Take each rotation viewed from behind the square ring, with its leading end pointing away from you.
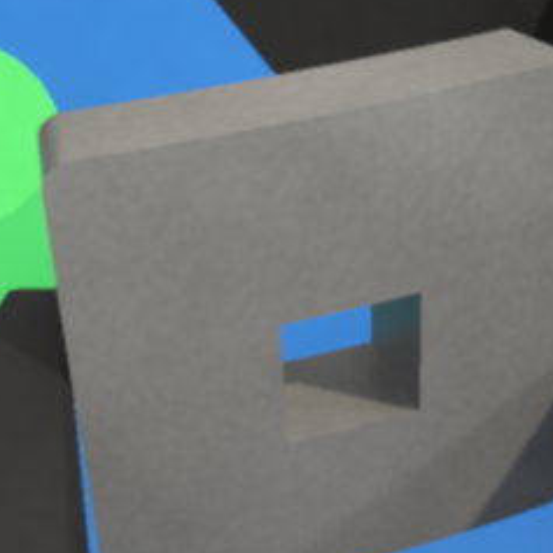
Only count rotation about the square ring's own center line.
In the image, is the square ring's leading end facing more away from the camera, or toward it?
away
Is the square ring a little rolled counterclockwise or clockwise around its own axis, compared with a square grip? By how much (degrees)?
8.0° counterclockwise
